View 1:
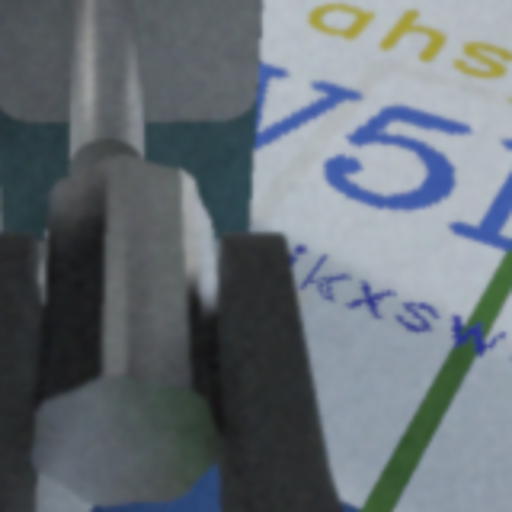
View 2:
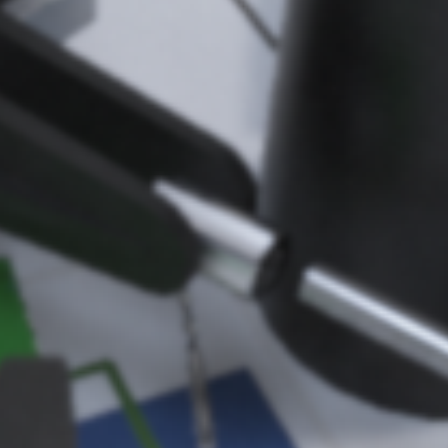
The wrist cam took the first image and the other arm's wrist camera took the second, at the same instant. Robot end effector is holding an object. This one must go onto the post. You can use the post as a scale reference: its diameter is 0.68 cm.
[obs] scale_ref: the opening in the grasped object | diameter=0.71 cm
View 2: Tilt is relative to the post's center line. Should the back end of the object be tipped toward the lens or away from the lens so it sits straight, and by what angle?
Toward the lens, 2.8°

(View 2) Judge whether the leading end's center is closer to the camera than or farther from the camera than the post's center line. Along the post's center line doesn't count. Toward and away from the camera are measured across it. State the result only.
closer

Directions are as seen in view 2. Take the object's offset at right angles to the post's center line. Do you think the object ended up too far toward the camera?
Yes

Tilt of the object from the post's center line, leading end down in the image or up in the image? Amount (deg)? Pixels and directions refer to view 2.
up, 1.1 degrees

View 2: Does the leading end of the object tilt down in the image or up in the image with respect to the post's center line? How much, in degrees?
up, 1.1 degrees
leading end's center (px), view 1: (127, 218)
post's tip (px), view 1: (107, 169)
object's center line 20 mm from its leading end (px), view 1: (126, 400)
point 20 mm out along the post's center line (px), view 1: (108, 325)
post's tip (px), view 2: (310, 280)
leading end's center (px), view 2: (271, 268)
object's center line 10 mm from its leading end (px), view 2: (223, 244)
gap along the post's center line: 7.0 mm
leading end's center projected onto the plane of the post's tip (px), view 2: (305, 286)
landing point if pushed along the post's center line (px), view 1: (126, 168)
